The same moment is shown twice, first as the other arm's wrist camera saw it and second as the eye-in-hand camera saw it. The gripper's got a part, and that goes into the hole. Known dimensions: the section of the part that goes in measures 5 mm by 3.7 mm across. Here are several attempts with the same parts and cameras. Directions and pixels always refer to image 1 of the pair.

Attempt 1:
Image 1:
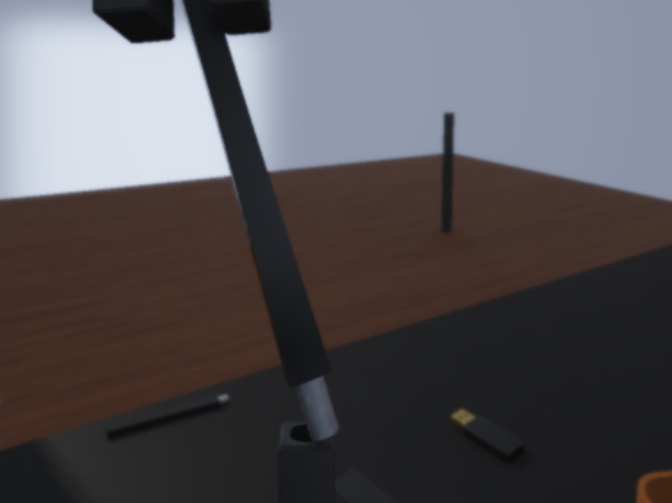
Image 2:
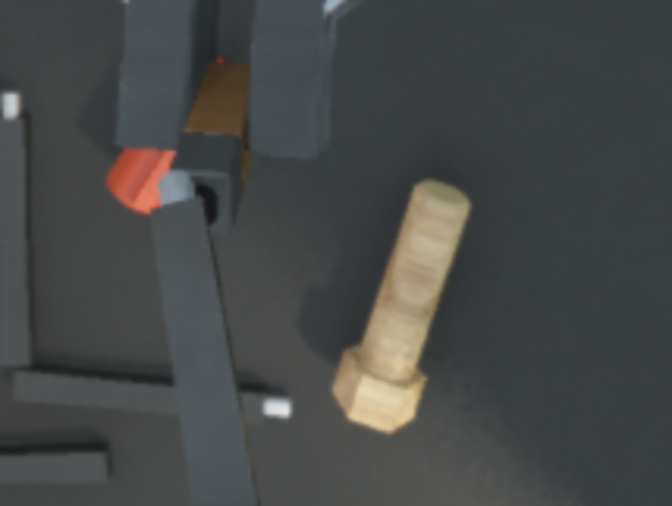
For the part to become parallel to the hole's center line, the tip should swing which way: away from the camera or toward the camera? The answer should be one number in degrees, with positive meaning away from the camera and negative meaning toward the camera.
8.9

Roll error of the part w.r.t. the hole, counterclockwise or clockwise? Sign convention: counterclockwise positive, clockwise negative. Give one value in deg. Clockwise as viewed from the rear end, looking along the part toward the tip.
7.6

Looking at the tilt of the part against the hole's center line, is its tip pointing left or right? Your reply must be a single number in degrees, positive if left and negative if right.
-18.7

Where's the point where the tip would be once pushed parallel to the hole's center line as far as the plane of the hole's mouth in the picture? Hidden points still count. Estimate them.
[324, 442]

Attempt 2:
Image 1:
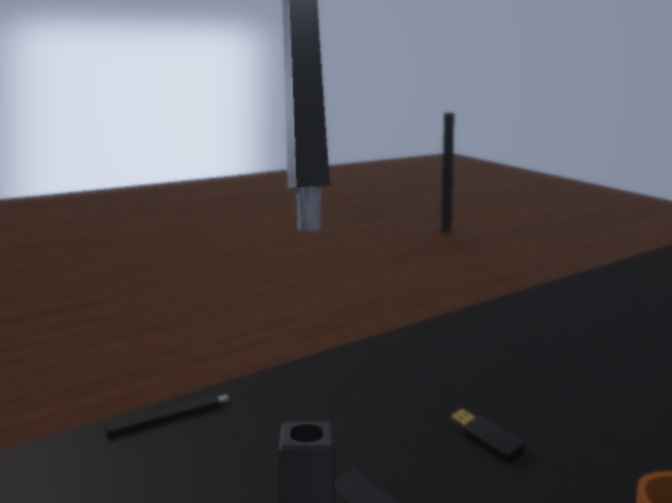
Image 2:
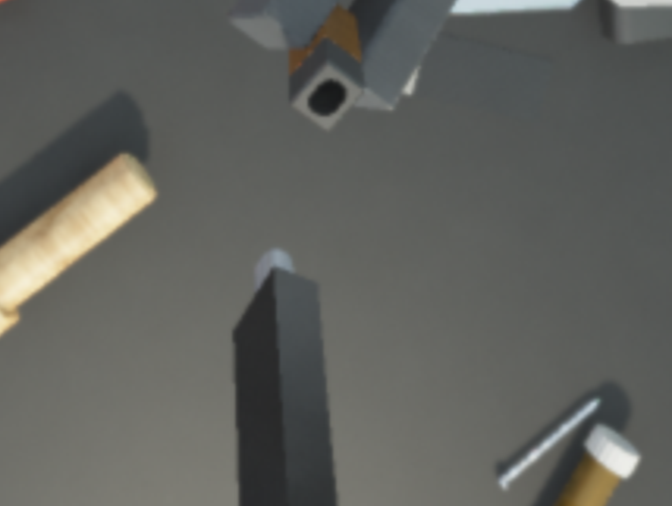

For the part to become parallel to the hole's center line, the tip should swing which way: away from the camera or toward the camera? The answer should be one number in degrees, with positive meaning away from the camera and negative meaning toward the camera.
-0.5

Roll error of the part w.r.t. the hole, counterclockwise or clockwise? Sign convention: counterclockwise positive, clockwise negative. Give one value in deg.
10.3

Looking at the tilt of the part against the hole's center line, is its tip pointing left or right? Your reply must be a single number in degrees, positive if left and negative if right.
-3.0

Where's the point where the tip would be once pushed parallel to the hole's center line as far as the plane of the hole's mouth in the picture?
[309, 403]
